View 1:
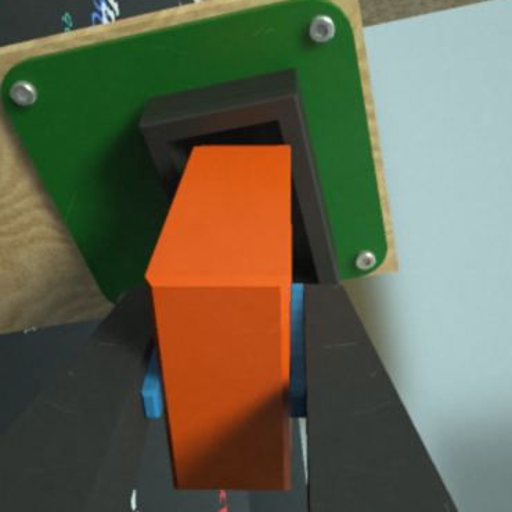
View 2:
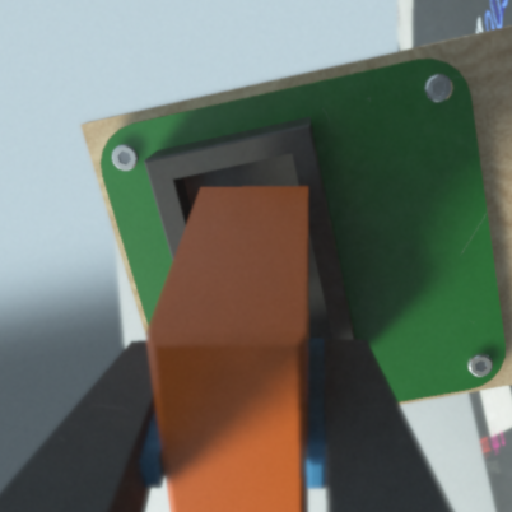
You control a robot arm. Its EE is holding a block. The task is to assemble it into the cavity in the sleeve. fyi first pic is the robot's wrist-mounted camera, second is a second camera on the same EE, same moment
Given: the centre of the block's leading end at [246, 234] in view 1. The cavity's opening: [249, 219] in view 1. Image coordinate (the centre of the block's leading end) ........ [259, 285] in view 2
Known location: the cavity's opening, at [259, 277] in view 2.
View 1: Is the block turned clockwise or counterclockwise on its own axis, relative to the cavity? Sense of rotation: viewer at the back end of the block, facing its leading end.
clockwise
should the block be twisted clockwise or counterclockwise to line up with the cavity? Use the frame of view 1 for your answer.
counterclockwise
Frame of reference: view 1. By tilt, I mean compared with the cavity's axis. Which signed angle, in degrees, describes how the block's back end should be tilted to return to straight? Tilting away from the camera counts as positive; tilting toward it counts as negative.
+9°
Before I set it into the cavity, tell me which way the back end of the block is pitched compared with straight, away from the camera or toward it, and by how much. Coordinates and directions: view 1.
Toward the camera by 9°
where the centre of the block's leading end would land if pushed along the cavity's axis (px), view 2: [261, 276]
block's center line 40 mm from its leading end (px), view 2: [238, 441]
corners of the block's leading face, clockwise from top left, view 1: [200, 149], [285, 148], [287, 309], [212, 309]
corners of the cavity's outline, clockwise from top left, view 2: [172, 179], [291, 153], [338, 367], [230, 387]
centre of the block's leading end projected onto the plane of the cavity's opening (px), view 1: [247, 220]
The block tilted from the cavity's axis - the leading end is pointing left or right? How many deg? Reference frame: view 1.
right, 1°
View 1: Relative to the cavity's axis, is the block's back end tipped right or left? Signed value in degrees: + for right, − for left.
-1
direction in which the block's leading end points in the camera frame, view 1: [0.02, -0.48, 0.88]
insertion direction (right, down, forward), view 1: [0.02, -0.61, 0.79]
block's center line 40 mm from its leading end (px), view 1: [227, 373]
